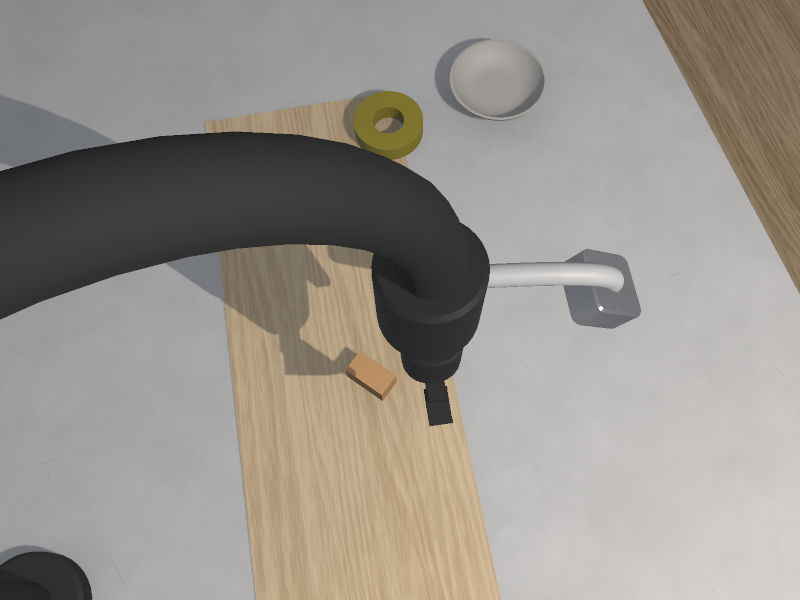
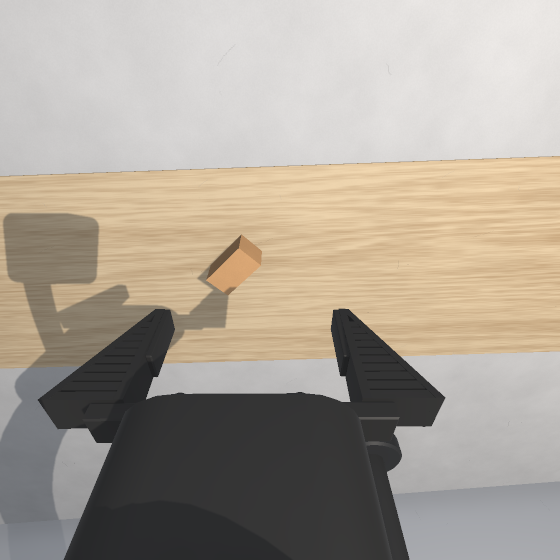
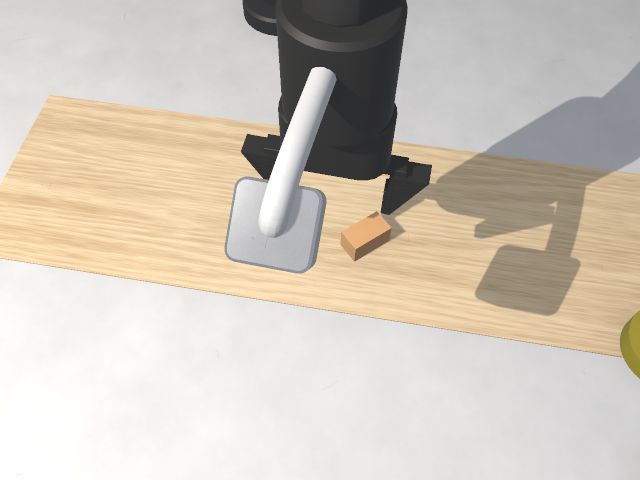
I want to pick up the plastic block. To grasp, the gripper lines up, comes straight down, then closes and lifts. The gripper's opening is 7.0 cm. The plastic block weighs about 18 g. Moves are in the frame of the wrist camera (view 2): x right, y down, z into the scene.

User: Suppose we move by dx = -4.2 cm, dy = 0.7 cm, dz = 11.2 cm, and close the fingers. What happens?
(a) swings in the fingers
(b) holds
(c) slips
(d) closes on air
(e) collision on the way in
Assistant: d

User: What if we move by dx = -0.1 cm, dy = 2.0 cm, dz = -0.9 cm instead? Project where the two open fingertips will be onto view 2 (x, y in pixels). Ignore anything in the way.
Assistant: [163, 370] and [332, 369]

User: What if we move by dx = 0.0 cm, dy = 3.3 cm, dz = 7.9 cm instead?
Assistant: [211, 354] and [313, 353]

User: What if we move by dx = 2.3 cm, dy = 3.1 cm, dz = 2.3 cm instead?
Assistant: [233, 374] and [370, 373]

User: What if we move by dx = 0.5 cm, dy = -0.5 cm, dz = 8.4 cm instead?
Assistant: [219, 298] and [319, 298]
